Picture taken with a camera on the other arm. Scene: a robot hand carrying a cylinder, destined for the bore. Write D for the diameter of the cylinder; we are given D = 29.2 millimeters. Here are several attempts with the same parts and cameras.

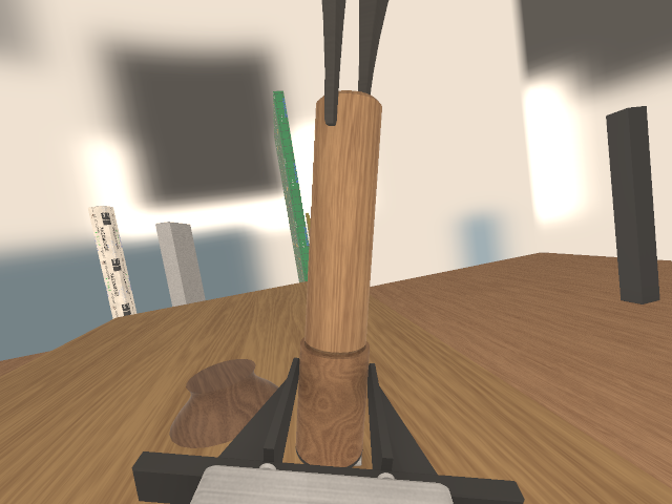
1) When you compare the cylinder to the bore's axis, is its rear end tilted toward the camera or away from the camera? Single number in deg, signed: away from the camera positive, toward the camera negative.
0
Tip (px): (335, 343)
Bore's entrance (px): (335, 343)
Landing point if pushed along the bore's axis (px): (335, 343)

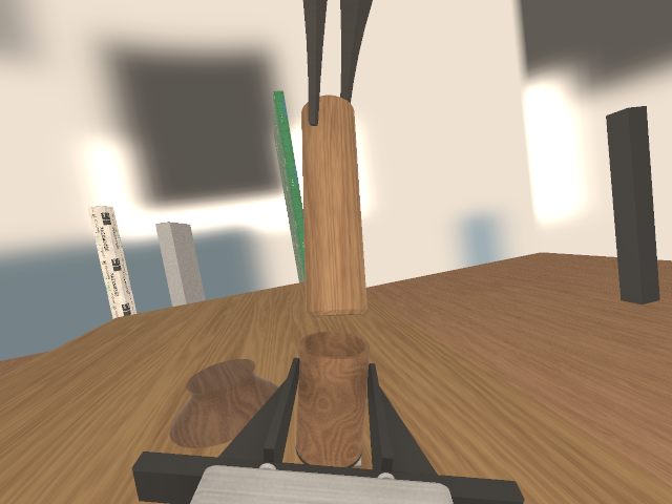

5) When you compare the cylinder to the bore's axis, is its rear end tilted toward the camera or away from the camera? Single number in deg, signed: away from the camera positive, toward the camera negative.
18
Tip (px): (336, 315)
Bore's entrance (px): (335, 343)
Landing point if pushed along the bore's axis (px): (335, 343)

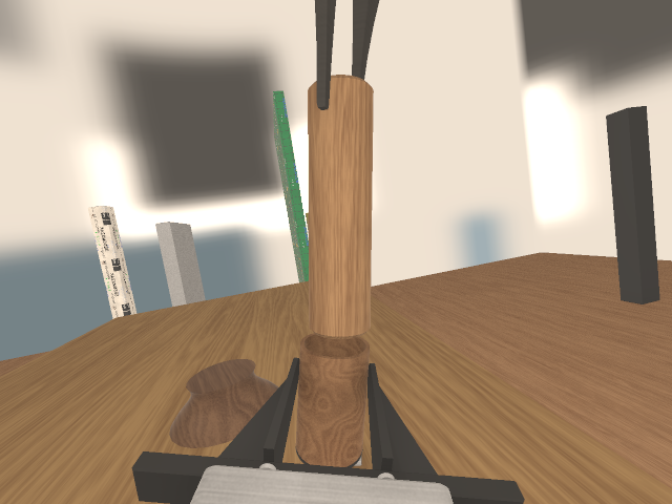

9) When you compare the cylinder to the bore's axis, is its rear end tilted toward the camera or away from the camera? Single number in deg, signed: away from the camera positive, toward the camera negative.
0
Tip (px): (339, 329)
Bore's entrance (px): (335, 343)
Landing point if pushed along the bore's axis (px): (338, 343)
